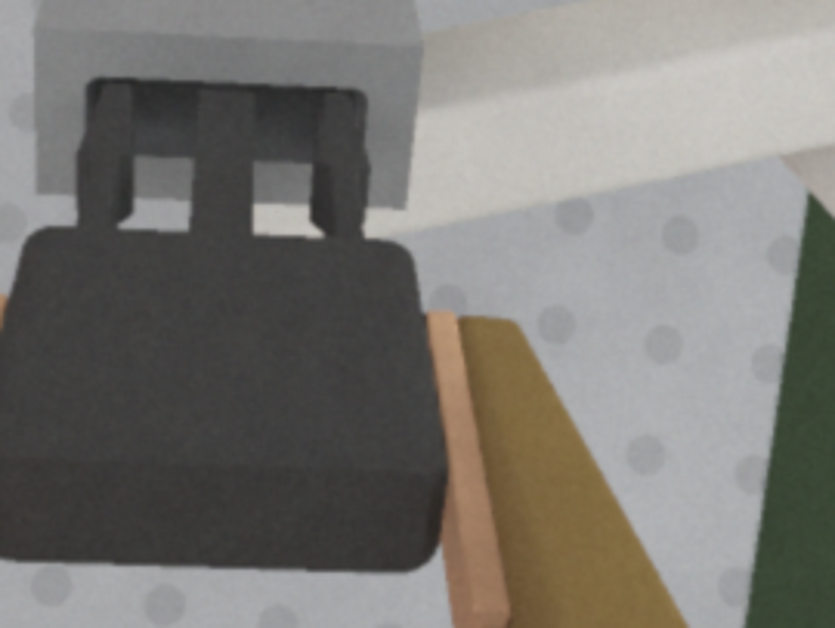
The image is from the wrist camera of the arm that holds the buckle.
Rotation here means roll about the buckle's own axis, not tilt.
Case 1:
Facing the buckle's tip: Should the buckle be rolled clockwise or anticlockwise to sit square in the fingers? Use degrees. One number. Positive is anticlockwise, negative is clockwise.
0

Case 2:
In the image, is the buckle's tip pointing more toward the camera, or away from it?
away

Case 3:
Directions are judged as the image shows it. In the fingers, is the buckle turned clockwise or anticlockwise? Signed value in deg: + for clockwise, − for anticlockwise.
0
